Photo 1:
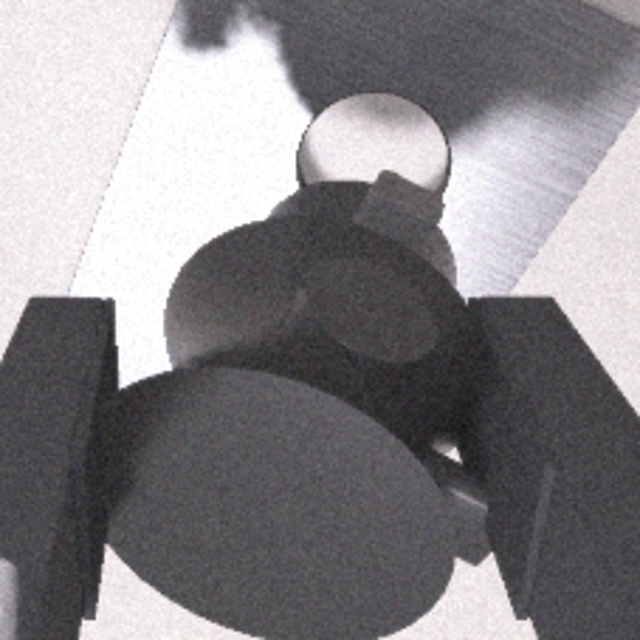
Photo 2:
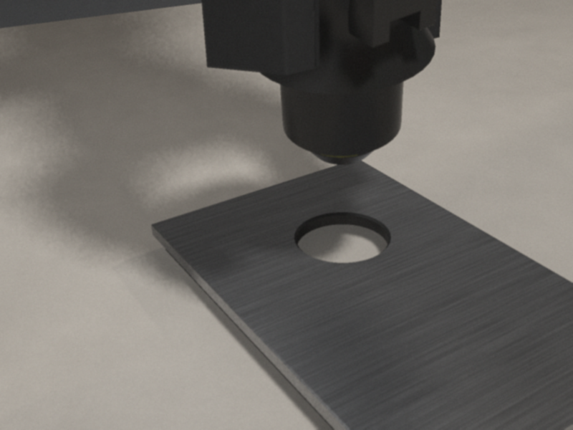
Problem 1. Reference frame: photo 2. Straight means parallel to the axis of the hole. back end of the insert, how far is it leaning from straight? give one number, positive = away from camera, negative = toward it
-11°
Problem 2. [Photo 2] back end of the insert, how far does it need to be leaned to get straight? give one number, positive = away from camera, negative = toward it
+11°
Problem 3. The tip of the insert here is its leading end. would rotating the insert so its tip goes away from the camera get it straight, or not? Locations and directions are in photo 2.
no
